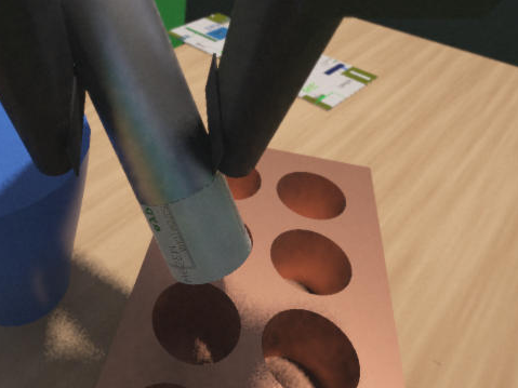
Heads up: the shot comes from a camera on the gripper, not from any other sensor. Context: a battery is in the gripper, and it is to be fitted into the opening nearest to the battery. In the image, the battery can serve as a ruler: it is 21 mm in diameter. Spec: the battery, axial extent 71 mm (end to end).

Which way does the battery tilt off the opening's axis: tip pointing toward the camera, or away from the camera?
Toward
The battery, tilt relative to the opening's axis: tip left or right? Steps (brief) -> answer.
Tip at x=210, y=256
50 mm back along its center line: x=128, y=67
If it were straight, that would be at x=239, y=78
The difference has a component of 119.8 px left
At about 5.06 px/mm, that's 119.8 / 5.06 = 23.7 mm
Its upper end leans asin(23.7 / 50) = 28° that way, so its tip points right
Answer: Right
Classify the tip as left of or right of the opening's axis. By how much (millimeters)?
1.1 mm right
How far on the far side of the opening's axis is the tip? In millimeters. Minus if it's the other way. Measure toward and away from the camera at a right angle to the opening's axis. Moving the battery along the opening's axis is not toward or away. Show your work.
Tip at x=210, y=256, opening at x=196, y=319
Gap along the axis ≈ 16.4 mm
Pushed straight in, it lands at x=204, y=294
Its miss has a component of 26.1 px away from the camera
Scale that way ≈ 3.49 px/mm
Offset = 26.1 / 3.49 = 7.5 mm
Answer: 7.5
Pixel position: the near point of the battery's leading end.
x=200, y=285
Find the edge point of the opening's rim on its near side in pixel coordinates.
x=188, y=363
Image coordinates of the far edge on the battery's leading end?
x=219, y=231
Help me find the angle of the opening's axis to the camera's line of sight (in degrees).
30
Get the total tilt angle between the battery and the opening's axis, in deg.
32
